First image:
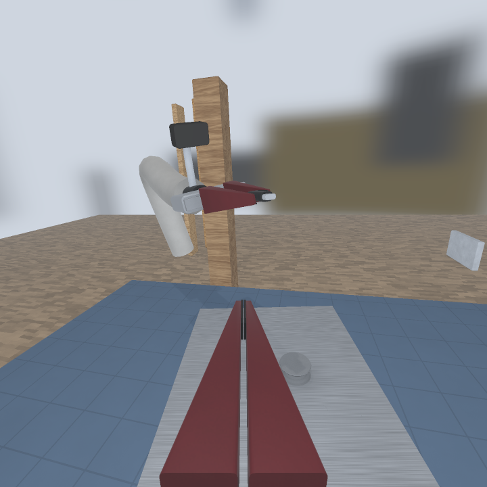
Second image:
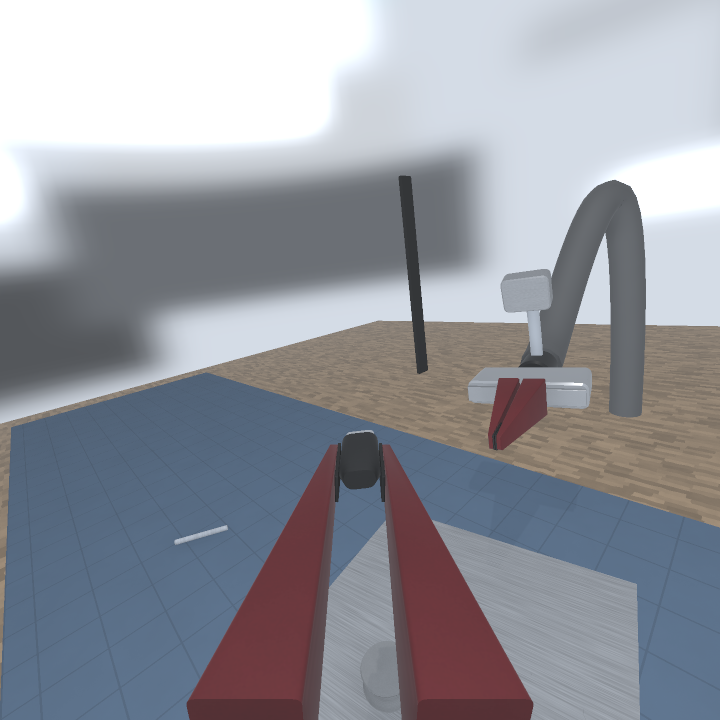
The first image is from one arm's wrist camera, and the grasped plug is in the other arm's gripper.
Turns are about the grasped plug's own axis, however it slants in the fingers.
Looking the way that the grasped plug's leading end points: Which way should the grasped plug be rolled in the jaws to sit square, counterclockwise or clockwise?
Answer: clockwise
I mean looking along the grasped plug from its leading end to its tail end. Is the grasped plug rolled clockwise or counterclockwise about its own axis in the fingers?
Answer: clockwise
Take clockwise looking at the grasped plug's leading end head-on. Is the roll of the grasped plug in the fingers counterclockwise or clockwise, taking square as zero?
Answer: clockwise
